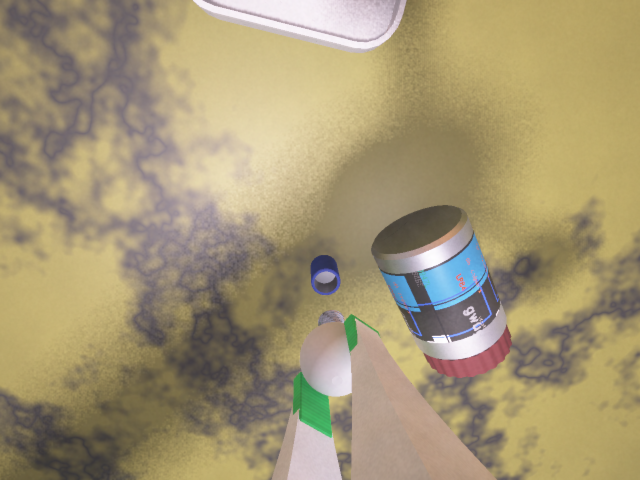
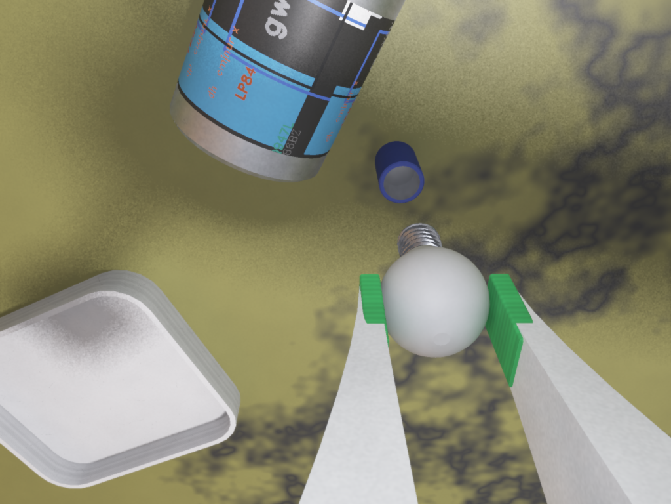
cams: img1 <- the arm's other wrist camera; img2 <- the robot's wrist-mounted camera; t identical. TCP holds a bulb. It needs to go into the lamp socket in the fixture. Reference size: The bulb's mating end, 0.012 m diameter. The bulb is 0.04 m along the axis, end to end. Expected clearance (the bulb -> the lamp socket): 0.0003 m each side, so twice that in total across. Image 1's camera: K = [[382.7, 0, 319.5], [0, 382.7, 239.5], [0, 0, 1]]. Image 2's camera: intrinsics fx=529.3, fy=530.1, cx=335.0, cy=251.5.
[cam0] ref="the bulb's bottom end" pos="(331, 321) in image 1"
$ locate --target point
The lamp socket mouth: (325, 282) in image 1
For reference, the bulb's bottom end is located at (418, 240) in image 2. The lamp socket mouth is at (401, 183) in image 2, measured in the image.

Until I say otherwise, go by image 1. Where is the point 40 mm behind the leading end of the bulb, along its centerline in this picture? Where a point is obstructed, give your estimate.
(337, 380)

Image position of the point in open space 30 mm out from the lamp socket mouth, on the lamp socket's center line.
(329, 310)

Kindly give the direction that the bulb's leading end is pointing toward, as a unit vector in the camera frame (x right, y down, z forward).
[-0.02, -0.29, 0.96]

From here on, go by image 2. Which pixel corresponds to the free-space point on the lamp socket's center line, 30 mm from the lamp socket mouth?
(413, 224)

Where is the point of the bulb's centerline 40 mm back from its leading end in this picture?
(441, 338)

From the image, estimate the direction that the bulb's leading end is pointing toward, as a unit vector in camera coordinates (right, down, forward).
[0.00, -0.55, 0.83]

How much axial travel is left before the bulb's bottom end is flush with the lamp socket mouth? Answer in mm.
39.4 mm

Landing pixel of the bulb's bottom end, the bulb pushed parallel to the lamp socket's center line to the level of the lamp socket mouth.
(401, 182)

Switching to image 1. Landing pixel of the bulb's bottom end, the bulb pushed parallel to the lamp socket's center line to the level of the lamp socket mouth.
(326, 282)

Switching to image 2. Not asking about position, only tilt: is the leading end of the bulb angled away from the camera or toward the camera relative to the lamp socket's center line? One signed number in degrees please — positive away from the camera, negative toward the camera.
-2

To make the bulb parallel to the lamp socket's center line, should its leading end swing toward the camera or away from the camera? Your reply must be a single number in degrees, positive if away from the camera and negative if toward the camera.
2

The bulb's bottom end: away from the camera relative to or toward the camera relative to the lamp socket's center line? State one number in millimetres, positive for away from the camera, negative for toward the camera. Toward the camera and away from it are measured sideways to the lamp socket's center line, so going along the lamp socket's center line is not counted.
-0.1

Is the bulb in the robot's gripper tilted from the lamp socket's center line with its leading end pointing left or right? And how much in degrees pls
Right, 1 deg
